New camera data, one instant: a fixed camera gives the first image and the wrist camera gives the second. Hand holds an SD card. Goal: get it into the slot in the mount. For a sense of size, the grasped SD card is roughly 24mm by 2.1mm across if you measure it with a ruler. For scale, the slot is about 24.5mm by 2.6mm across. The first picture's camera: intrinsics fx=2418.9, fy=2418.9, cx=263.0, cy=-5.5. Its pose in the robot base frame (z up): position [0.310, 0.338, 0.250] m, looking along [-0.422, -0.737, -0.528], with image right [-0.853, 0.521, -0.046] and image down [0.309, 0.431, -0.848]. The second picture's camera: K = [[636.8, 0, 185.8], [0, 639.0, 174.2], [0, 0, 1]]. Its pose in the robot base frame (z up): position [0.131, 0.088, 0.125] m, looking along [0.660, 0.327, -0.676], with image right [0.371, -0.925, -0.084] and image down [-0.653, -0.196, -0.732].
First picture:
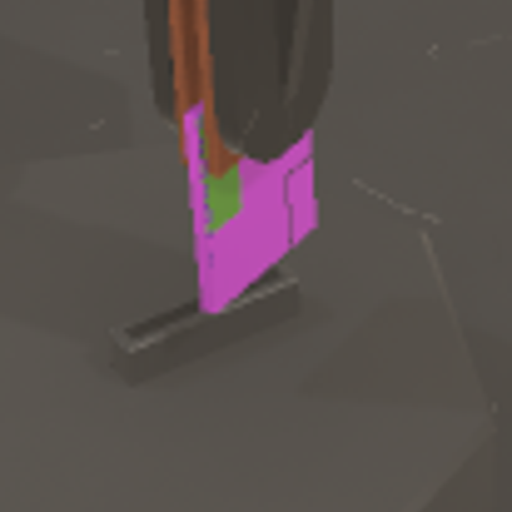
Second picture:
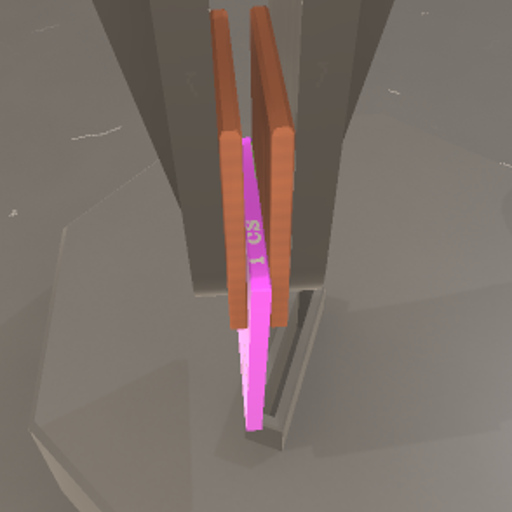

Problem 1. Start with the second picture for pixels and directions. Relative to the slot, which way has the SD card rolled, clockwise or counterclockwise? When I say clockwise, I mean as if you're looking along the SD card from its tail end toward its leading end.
Counterclockwise
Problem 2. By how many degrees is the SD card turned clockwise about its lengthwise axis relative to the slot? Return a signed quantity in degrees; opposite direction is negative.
-22
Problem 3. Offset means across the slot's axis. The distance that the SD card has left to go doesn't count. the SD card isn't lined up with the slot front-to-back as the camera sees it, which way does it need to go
back, away from the camera
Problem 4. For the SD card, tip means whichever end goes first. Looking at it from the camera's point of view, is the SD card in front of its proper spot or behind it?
front
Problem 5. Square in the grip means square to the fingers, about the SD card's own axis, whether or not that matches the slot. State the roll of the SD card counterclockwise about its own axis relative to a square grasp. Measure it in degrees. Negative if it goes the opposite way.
0
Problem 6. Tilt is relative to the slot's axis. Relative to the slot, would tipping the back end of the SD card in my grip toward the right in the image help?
No
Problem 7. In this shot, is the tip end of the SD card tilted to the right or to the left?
It's tilted to the left.
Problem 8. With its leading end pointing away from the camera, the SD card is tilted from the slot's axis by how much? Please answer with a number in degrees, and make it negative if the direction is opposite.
+1
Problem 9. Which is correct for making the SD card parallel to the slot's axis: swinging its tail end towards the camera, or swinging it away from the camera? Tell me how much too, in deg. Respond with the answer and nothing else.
1° away
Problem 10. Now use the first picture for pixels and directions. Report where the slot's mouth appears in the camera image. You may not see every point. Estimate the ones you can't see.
[204, 303]
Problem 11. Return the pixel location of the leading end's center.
[260, 268]
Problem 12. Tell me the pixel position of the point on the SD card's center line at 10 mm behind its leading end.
[255, 209]
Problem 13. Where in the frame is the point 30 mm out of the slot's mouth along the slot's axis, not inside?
[190, 128]
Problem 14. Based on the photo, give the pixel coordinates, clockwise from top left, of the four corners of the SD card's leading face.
[202, 310], [304, 222], [316, 227], [214, 315]
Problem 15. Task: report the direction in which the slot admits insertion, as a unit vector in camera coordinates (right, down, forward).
[0.05, 0.85, 0.53]
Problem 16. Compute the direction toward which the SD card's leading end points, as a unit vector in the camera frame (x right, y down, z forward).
[0.06, 0.87, 0.50]
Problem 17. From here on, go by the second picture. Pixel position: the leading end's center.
[246, 352]
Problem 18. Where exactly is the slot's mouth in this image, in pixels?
[288, 345]
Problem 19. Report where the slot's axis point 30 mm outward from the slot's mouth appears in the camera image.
[293, 217]
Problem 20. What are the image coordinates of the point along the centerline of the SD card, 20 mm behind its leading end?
[249, 269]
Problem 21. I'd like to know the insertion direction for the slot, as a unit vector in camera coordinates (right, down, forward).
[0.08, 0.73, 0.68]
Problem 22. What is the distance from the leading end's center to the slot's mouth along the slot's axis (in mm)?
6
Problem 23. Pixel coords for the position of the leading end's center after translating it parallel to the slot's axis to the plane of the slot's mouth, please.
[247, 373]
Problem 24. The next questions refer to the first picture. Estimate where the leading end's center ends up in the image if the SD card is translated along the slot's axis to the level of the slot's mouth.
[262, 302]
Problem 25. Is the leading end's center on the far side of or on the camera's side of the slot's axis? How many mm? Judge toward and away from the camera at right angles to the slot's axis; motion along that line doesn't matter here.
1 mm to the camera's side
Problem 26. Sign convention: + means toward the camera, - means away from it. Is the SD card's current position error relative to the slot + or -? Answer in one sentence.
The error is +.
